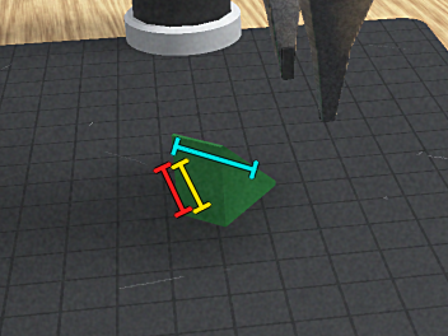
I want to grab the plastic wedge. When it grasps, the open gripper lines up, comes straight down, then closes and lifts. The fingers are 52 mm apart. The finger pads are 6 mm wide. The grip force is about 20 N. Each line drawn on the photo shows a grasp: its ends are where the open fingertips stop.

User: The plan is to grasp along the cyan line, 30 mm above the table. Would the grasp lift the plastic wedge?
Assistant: Yes.
